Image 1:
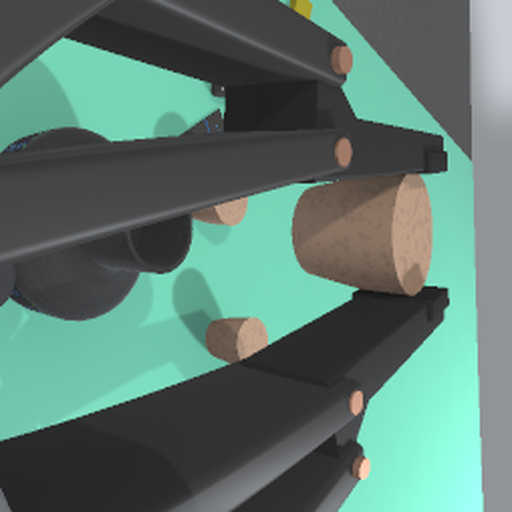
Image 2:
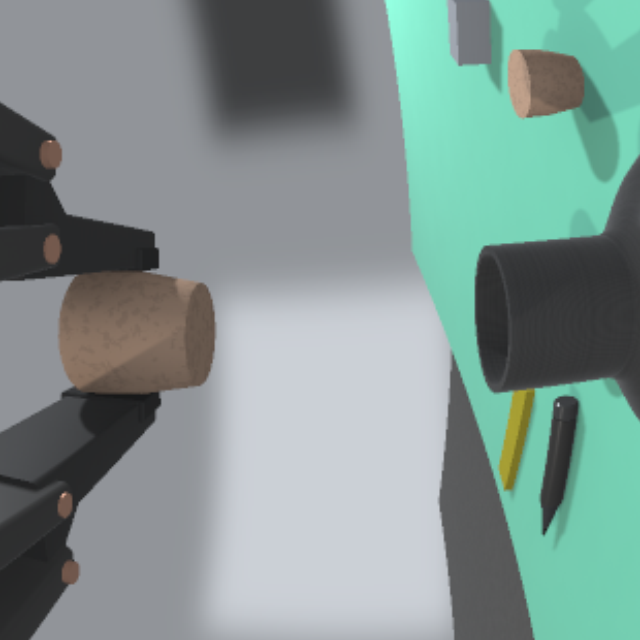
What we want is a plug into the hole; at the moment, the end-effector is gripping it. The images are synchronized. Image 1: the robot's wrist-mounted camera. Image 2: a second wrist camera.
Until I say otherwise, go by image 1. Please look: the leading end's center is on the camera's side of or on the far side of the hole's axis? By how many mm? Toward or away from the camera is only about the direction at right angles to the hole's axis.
camera's side, 4.1 mm
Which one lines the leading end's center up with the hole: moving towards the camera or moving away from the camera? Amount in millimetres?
away, 4.1 mm
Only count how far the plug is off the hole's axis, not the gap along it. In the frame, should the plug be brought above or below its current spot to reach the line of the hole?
Above
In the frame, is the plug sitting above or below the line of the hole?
Below
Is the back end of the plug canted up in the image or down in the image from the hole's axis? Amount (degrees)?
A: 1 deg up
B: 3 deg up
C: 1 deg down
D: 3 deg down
D
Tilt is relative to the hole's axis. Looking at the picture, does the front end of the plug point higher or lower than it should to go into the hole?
higher
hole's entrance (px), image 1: [161, 225]
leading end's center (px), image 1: [315, 230]
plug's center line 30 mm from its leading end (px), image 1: [413, 233]
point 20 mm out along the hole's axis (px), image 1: [198, 225]
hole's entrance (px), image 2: [490, 319]
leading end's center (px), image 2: [201, 334]
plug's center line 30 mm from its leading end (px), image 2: [93, 330]
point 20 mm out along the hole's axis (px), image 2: [410, 326]
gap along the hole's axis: 70.2 mm
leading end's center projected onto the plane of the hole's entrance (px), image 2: [494, 315]
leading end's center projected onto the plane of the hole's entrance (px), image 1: [153, 230]
